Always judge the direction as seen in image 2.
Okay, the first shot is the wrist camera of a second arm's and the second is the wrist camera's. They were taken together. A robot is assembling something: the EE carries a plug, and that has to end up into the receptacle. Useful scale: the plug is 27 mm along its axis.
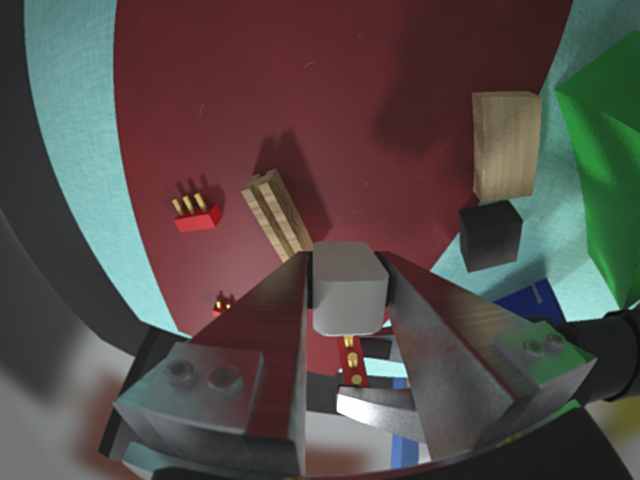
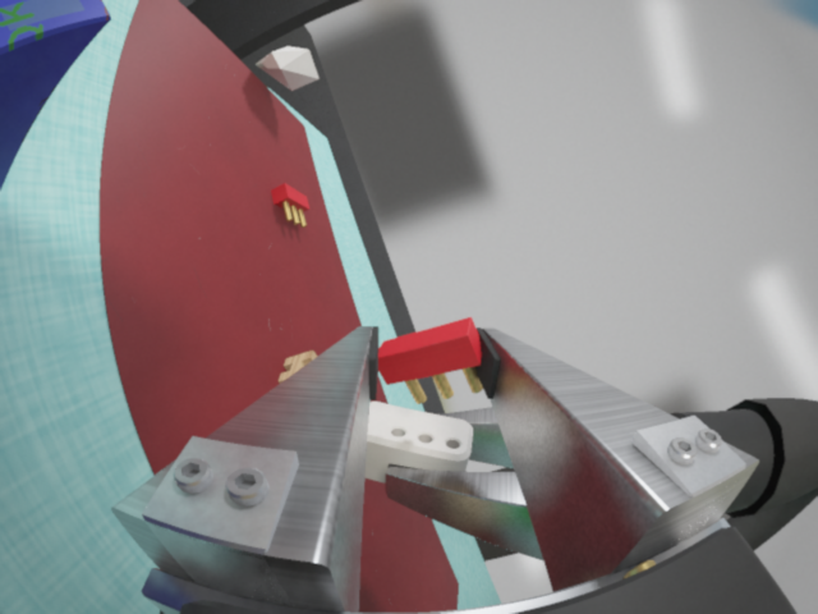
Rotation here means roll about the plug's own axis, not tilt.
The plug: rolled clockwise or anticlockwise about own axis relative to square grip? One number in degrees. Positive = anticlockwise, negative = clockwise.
-19
